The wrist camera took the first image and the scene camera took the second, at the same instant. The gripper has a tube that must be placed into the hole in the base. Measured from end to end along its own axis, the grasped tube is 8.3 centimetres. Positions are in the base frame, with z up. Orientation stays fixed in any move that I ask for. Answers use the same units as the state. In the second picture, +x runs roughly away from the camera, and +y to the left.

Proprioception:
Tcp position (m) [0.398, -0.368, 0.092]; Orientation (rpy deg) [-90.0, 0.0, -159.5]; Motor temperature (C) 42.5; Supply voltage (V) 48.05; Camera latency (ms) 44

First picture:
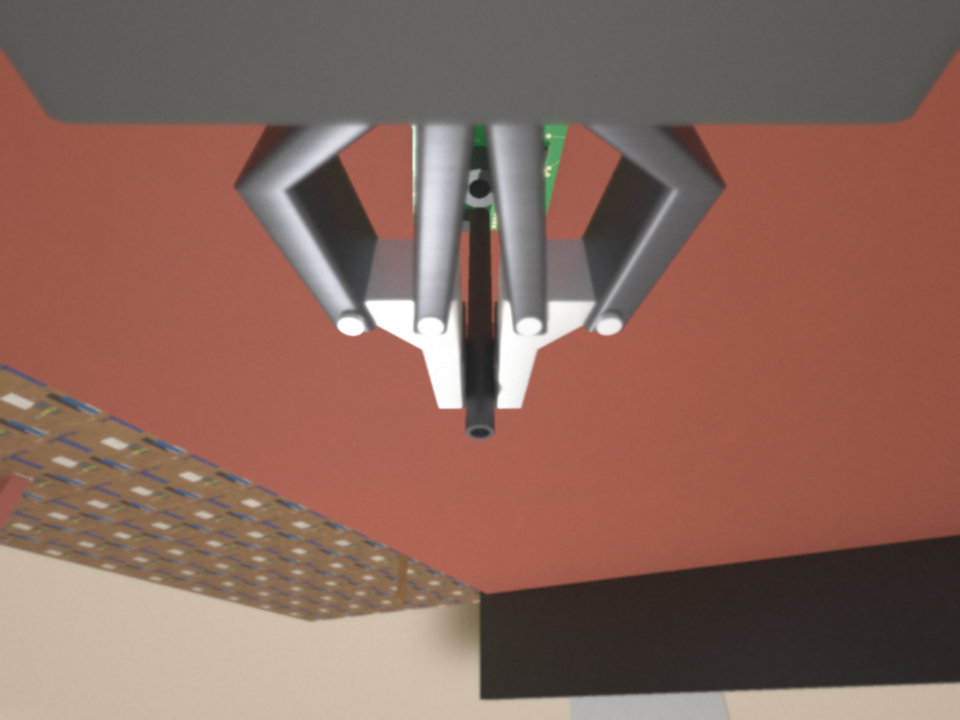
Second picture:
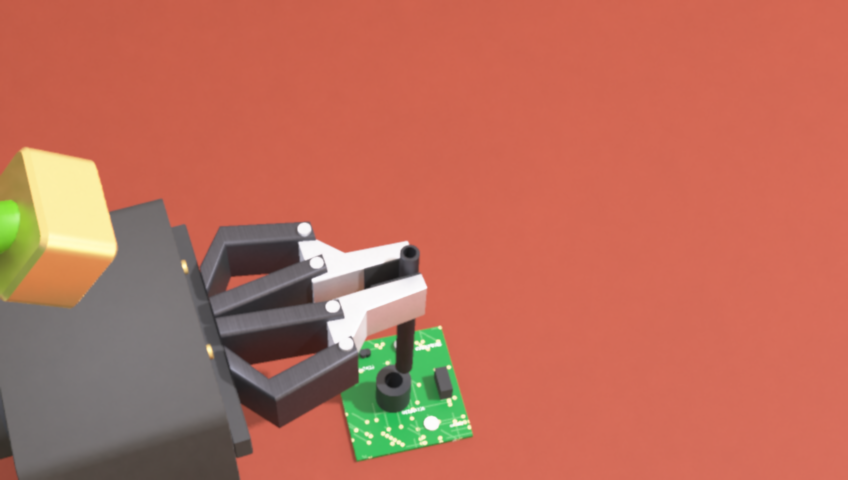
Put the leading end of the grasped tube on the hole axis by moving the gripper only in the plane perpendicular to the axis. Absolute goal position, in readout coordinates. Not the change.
[0.396, -0.364, 0.092]
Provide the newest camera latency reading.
44 ms
